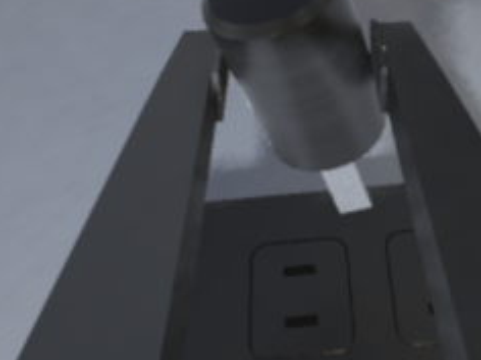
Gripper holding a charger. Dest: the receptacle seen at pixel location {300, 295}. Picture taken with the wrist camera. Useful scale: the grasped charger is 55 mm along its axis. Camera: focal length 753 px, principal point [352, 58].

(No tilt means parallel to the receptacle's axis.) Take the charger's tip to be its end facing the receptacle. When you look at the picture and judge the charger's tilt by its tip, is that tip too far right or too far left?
The tip is too far right.
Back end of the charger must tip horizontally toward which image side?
Right
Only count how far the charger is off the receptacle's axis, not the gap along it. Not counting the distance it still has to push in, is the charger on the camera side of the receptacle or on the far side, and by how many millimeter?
On the far side, 4.7 mm.
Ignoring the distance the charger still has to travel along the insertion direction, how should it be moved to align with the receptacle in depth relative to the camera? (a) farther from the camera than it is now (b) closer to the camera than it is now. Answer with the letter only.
b
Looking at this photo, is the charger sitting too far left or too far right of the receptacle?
It's sitting too far right.
